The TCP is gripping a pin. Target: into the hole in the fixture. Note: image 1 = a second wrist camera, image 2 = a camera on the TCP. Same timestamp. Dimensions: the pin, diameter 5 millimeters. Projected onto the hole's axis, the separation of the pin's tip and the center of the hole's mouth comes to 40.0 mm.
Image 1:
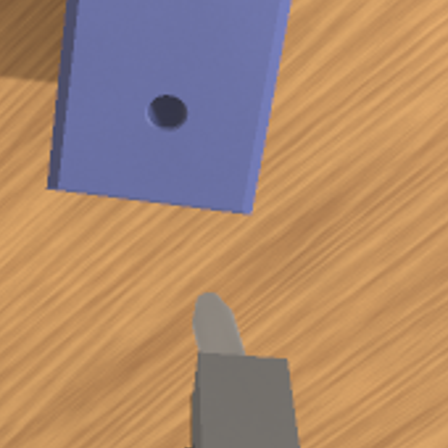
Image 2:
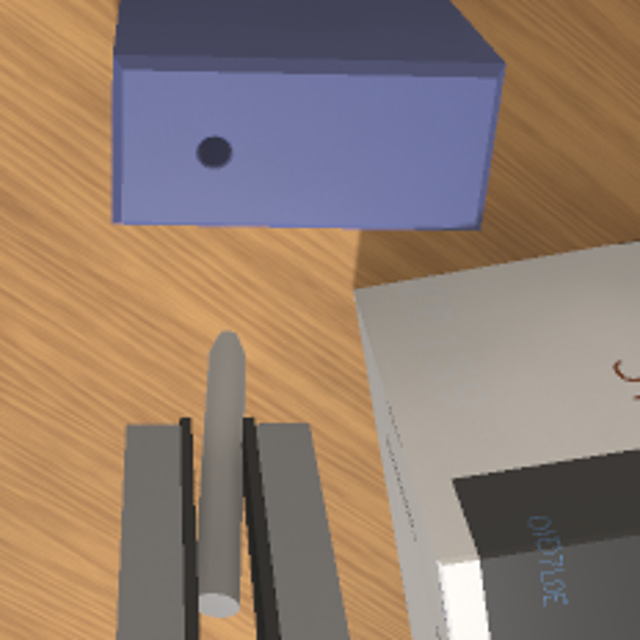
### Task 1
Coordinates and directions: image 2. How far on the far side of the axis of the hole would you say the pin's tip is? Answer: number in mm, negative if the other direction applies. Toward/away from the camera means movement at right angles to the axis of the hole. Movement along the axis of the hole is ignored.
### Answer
+6.3
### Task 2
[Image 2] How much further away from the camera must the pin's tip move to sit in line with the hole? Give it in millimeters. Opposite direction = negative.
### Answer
-6.3
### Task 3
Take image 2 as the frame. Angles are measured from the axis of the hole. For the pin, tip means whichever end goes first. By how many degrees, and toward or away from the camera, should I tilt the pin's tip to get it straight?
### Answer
13 degrees, away from the camera.
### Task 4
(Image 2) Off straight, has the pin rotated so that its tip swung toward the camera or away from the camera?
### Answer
Toward the camera
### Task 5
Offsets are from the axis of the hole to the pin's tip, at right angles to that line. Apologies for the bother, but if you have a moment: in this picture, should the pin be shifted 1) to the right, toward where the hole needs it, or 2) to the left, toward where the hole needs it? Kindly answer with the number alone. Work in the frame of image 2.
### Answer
1
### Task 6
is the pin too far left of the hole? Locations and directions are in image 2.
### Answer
yes
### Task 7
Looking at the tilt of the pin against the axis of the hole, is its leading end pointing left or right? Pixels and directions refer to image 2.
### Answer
right
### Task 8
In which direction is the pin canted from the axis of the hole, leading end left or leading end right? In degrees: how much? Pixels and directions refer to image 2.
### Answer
right, 7°
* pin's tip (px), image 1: (207, 300)
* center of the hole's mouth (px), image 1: (166, 113)
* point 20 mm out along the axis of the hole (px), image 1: (161, 191)
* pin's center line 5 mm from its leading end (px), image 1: (217, 334)
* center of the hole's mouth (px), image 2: (214, 152)
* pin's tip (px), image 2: (228, 337)
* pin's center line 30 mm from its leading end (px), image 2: (217, 572)
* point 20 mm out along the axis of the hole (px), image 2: (221, 215)
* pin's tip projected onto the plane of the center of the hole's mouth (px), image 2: (212, 184)
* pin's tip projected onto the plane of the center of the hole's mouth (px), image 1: (206, 118)
